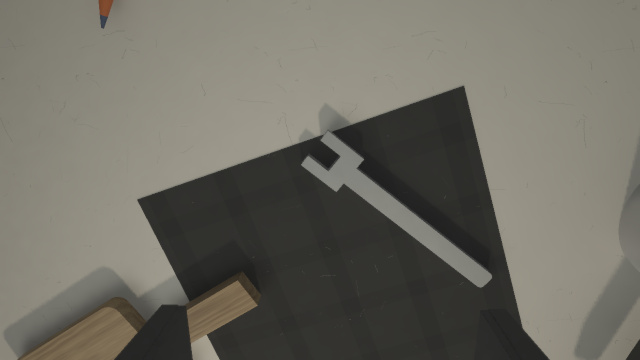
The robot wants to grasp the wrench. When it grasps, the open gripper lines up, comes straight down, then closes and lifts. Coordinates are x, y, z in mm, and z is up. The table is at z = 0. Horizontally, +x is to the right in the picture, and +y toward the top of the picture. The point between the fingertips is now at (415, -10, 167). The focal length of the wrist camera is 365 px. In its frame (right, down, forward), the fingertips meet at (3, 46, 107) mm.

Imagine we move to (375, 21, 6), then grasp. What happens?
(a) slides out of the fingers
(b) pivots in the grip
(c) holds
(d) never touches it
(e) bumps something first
e

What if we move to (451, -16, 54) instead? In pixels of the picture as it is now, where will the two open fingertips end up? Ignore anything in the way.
(322, 214) and (464, 215)

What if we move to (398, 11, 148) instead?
(153, 243) and (405, 245)

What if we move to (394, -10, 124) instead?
(177, 261) and (380, 263)

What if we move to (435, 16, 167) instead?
(251, 257) and (561, 260)
